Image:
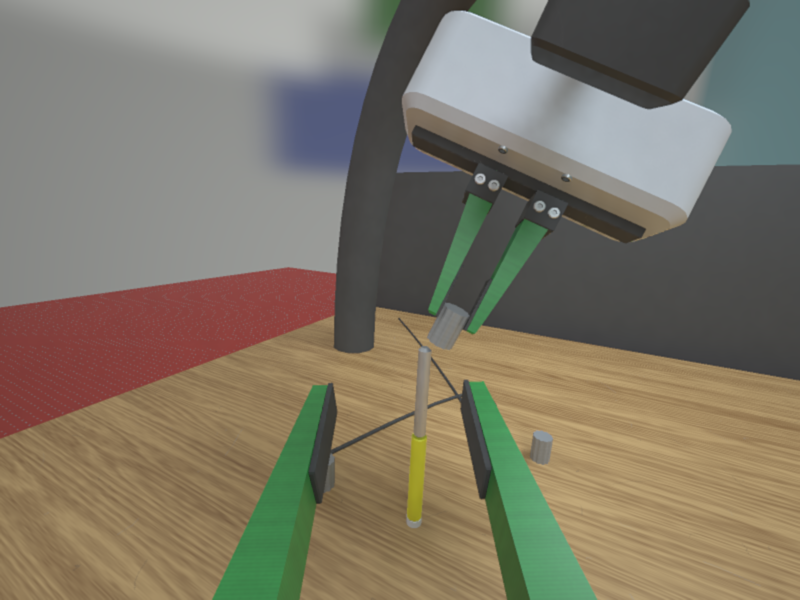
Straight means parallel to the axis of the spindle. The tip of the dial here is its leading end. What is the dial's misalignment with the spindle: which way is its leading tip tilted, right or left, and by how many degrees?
Left, 22 degrees
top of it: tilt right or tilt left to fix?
left
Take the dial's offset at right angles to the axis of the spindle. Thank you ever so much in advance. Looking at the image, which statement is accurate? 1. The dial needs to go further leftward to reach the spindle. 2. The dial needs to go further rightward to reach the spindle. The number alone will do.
1
